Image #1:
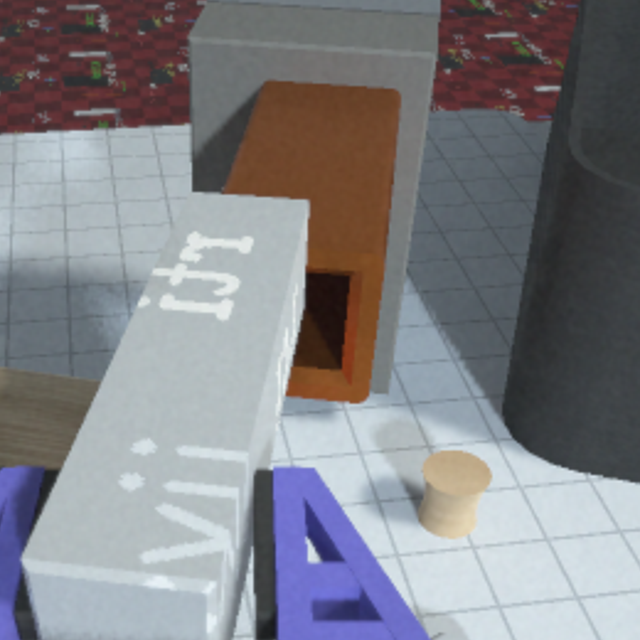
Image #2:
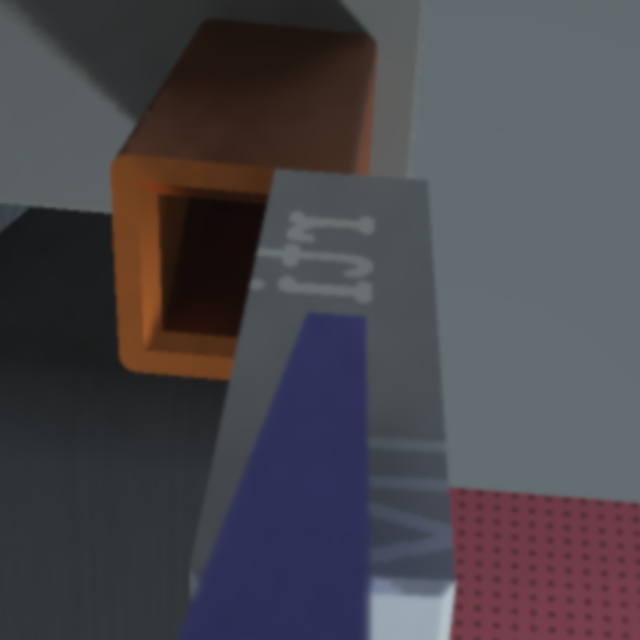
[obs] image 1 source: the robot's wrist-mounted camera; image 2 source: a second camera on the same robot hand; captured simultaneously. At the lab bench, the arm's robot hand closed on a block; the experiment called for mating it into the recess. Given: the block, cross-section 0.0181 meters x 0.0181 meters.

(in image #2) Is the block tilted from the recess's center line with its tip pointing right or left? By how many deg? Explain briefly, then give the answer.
Tip at (348, 243)
10 mm back along its center line: (346, 277)
If it were straight, that would be at (343, 276)
The difference has a component of 3.1 px right
At about 8.58 px/mm, that's 3.1 / 8.58 = 0.4 mm
Its tail end leans asin(0.4 / 10) = 2° that way, so its tip points left
Answer: Left, 2°

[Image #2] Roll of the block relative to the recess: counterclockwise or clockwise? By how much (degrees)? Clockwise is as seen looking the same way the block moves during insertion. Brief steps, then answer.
Across its tip, its midline runs from (281, 239) to (415, 248)
Matched to the recess, that would run from (281, 238) to (415, 249)
So it's rolled about 1° counterclockwise
Answer: Counterclockwise, 1°

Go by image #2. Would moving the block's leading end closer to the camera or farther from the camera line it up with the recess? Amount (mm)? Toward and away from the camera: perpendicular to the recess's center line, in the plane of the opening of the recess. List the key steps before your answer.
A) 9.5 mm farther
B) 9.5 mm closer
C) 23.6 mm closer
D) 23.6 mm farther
Image #2: tip at (348, 243), recess at (231, 277)
Image #1: tip at (249, 249), recess at (288, 326)
Let g be the gap along the axis, d the offset away from image #2's camera, and s the offset to the right in image #2
s ≈ 13.0 mm
In image #2 it looks -8.9 mm out along the axis: 0.43 g + 0.9 d - 0.08 s = -8.9
In image #1 it looks -10.4 mm out along the axis: 0.56 g + 0.05 d - 0.83 s = -10.4
Solving: g = 1.5 mm, d = -9.5 mm
Answer: A
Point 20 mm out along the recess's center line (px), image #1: (273, 399)
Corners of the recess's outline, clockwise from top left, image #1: (233, 271), (349, 282), (340, 377), (233, 367)
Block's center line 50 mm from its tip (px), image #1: (186, 445)
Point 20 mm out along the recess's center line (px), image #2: (207, 349)
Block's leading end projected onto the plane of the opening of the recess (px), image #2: (349, 238)
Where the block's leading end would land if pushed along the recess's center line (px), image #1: (250, 244)
